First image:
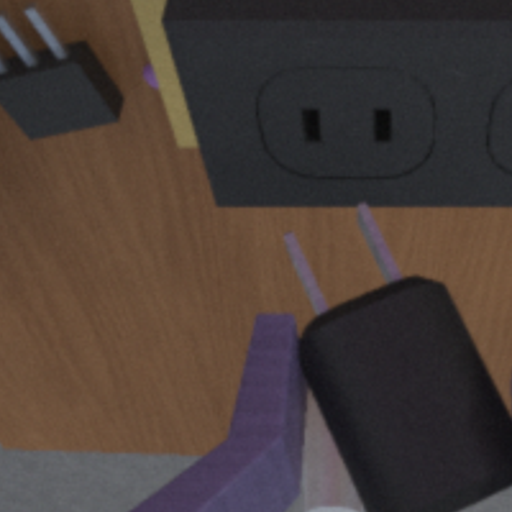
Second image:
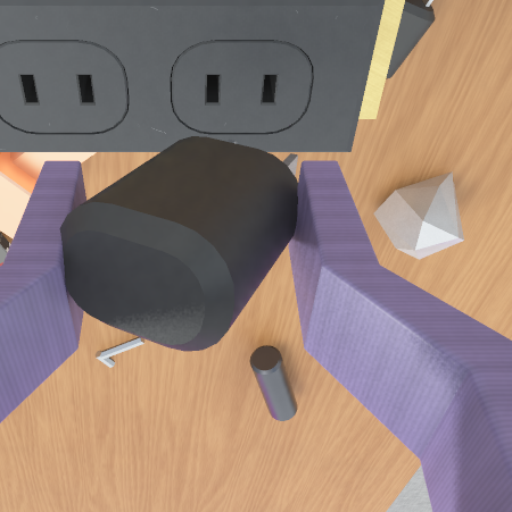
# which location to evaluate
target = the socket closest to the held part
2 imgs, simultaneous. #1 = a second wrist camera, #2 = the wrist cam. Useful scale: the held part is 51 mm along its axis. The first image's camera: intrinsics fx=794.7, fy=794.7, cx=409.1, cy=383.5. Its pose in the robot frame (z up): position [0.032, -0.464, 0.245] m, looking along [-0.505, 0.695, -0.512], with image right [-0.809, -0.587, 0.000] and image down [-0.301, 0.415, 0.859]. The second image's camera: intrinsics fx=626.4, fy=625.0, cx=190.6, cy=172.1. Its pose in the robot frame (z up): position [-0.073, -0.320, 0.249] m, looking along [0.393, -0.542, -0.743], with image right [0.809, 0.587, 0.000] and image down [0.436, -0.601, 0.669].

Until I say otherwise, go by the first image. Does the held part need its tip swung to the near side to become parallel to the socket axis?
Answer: no
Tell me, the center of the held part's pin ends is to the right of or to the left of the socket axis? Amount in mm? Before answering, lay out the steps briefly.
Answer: Tip at (324, 224), socket at (347, 126)
Gap along the axis ≈ 23.7 mm
Pushed straight in, it lands at (332, 124)
Its miss has a component of 15.2 px left
Scale that way ≈ 5.62 px/mm
Offset = 15.2 / 5.62 = 2.7 mm
So: left, 2.7 mm
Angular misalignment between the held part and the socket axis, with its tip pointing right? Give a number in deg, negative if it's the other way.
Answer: -28
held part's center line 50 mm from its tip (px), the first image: (457, 504)
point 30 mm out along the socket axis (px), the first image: (339, 256)
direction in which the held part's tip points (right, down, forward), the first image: [-0.43, -0.89, 0.16]
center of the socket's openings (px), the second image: (241, 90)
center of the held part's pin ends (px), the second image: (261, 161)
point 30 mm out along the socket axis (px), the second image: (250, 181)
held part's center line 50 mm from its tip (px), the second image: (133, 284)
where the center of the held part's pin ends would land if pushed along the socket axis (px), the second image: (252, 92)
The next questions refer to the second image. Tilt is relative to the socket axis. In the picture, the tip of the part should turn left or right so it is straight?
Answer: left
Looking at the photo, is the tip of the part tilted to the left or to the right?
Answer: To the right.
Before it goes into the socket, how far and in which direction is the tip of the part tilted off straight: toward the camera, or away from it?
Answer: 24° away from the camera
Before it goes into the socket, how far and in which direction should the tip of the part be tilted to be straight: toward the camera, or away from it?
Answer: 24° toward the camera
